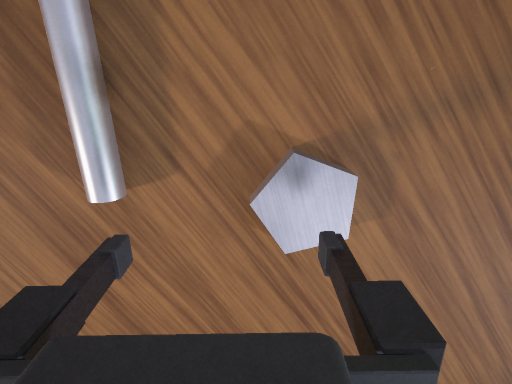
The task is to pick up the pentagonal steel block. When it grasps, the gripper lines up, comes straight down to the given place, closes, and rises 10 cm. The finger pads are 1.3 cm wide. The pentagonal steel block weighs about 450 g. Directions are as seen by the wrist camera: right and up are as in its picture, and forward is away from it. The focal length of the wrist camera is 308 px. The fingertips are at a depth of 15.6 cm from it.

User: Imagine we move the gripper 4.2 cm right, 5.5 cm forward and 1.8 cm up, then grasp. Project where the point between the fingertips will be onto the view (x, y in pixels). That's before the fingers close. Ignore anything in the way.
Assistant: [294, 206]

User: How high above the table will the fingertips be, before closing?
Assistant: 1.0 cm

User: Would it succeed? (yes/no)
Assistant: yes

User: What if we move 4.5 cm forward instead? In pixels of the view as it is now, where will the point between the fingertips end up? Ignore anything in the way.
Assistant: [231, 234]

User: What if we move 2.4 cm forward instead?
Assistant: [228, 239]

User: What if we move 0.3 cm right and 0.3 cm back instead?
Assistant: [229, 247]

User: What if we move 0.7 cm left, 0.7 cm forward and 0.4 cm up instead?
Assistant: [213, 235]

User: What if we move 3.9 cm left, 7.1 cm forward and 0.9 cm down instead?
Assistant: [181, 242]

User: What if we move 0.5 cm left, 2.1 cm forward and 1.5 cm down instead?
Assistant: [219, 265]

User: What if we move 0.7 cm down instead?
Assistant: [224, 259]

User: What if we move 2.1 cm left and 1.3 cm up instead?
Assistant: [183, 220]
